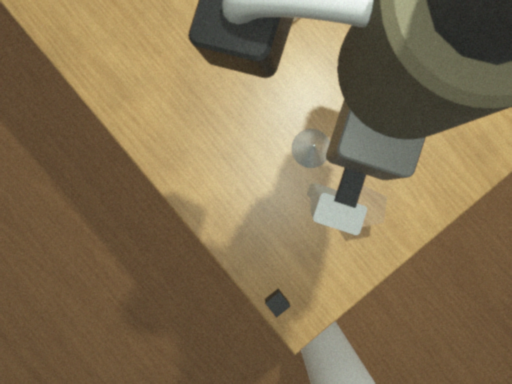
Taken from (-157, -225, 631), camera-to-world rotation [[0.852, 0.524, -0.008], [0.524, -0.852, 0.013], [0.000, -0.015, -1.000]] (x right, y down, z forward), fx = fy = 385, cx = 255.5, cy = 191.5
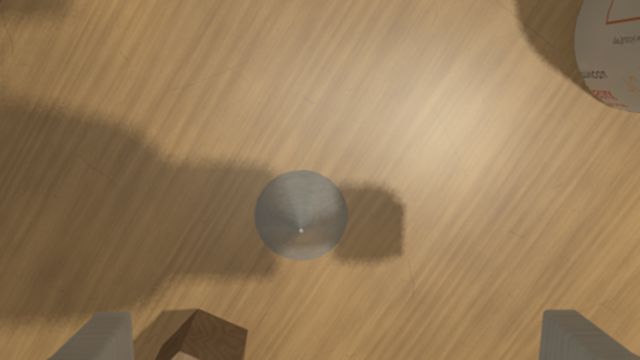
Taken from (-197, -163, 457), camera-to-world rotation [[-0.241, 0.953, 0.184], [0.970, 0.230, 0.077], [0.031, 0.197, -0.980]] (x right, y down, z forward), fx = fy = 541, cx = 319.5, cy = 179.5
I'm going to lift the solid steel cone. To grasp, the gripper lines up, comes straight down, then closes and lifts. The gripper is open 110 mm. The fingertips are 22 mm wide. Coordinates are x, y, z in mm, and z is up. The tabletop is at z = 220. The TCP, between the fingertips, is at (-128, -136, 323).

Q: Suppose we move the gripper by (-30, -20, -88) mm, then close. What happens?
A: The fingers miss it, and close on air.

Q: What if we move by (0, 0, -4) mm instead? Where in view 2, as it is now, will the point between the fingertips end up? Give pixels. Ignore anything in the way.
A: (338, 341)

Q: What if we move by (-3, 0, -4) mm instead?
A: (340, 332)

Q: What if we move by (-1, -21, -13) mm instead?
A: (266, 307)

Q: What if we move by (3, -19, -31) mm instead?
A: (272, 297)

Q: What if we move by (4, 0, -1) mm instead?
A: (335, 359)

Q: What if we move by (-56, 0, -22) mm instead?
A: (381, 138)

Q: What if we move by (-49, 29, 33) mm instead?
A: (555, 239)
